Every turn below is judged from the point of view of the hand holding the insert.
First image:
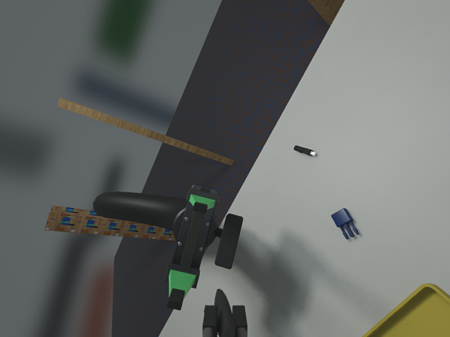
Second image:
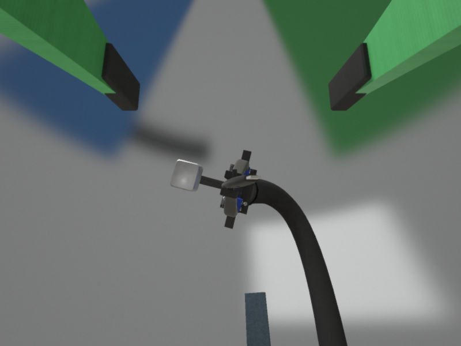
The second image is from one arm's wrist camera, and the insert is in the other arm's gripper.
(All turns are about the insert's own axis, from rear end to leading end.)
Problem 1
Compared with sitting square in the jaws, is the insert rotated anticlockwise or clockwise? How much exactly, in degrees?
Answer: clockwise, 14°
